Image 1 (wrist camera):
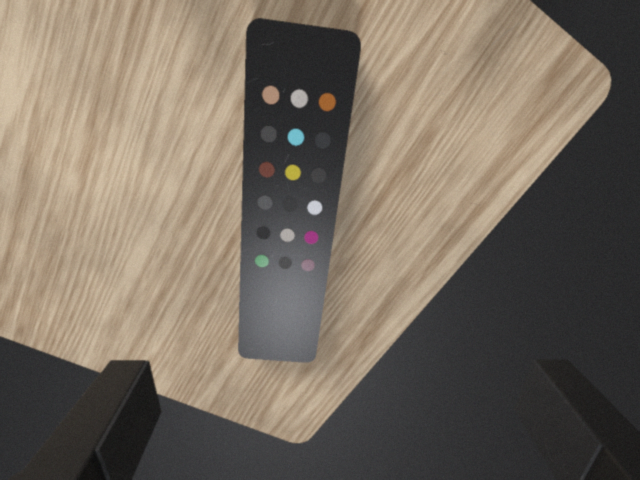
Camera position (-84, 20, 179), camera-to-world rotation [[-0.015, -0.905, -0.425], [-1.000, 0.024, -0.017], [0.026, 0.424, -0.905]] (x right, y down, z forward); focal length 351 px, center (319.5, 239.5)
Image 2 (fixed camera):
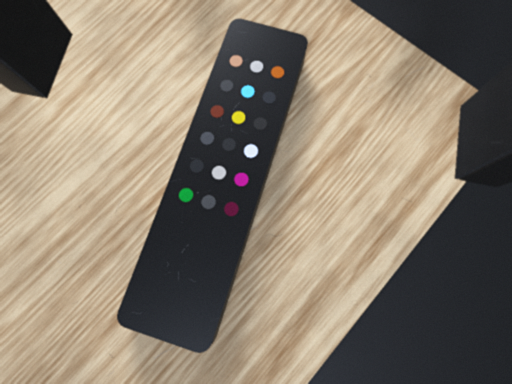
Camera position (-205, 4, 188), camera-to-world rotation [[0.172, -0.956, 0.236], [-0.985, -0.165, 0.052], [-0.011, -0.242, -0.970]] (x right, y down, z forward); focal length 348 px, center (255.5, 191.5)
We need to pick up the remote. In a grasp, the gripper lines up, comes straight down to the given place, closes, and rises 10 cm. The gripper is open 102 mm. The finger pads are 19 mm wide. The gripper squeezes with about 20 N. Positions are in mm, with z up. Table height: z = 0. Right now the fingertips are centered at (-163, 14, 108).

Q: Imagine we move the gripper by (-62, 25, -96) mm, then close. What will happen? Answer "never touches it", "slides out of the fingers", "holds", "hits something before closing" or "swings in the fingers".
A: holds

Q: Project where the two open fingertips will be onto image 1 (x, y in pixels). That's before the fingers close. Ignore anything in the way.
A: (200, 334) and (371, 334)

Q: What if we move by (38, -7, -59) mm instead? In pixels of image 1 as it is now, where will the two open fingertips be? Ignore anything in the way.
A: (215, 187) and (480, 191)

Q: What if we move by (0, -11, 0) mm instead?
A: (197, 385) and (561, 384)

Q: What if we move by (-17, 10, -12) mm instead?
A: (149, 396) and (460, 395)

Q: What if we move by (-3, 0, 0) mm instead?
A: (158, 394) and (520, 393)
